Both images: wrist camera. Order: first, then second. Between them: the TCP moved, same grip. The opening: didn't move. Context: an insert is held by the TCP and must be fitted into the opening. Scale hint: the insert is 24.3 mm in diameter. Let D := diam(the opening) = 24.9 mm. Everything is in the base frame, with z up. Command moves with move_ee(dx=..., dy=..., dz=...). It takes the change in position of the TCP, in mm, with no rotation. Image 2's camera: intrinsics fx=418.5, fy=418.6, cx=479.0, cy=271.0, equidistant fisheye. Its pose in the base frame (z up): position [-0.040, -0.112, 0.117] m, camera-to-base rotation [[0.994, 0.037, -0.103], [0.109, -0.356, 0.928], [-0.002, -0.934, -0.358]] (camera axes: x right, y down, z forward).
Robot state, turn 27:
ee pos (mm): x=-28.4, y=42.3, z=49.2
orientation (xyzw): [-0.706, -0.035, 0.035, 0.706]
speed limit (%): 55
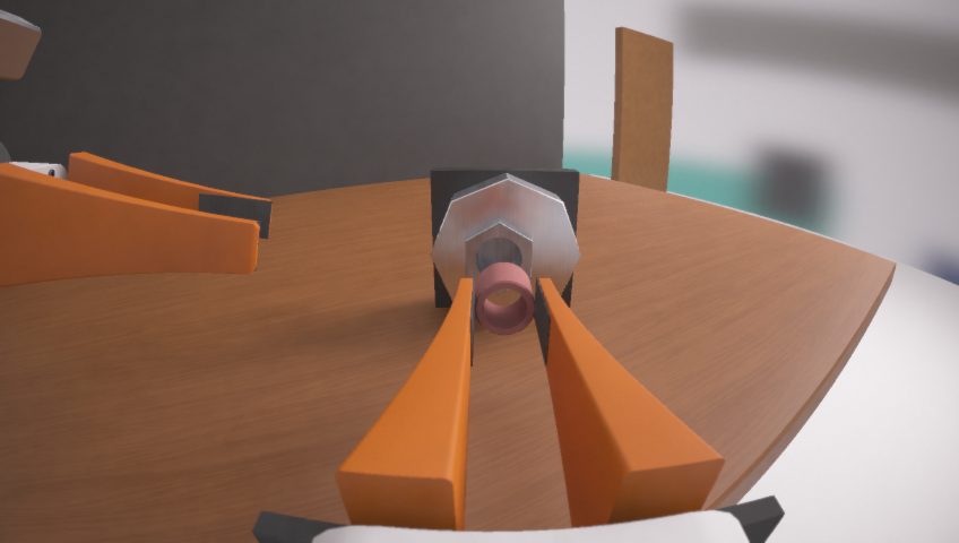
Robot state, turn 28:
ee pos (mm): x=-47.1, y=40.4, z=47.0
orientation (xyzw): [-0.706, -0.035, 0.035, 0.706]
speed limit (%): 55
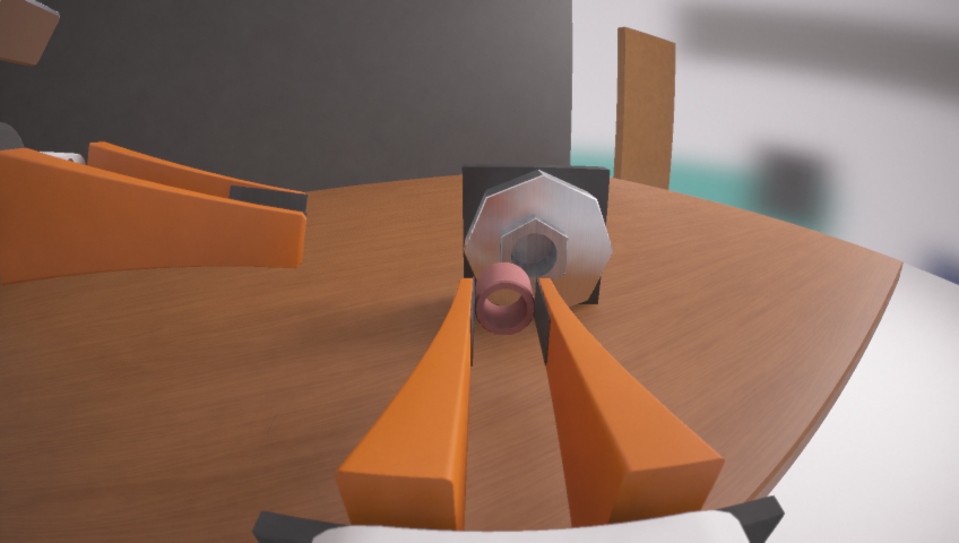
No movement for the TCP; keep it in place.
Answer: move_ee(dx=0.0, dy=0.0, dz=0.0)
